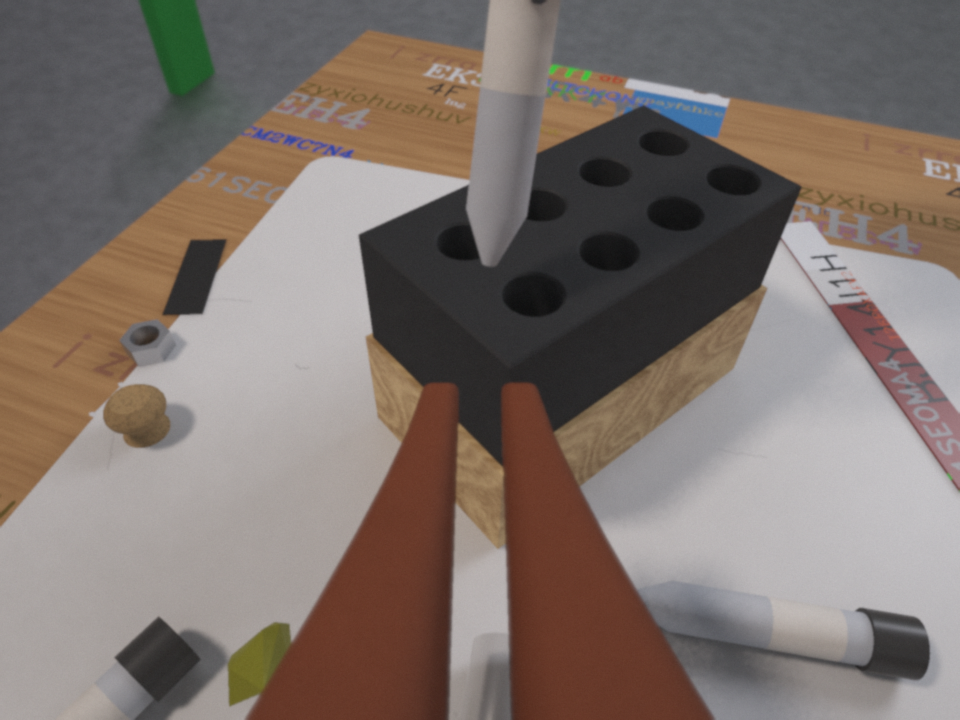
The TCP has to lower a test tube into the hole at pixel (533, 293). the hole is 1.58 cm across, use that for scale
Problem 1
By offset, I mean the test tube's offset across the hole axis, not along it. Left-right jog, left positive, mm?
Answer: -11.1 mm
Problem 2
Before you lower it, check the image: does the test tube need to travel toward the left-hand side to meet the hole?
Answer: No
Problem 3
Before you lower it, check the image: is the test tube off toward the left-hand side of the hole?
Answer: Yes
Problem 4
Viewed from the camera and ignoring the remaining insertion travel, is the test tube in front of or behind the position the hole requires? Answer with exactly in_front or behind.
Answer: in_front
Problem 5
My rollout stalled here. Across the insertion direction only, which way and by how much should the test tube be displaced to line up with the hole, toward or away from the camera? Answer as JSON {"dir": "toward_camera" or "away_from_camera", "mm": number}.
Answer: {"dir": "away_from_camera", "mm": 4.1}
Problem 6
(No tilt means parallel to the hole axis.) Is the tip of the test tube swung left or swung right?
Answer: It's swung left.
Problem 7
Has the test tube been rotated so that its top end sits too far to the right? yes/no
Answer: yes
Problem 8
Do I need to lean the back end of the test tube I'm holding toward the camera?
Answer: Yes.
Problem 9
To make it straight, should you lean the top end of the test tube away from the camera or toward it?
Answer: toward
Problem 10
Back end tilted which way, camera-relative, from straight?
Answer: Away from the camera.
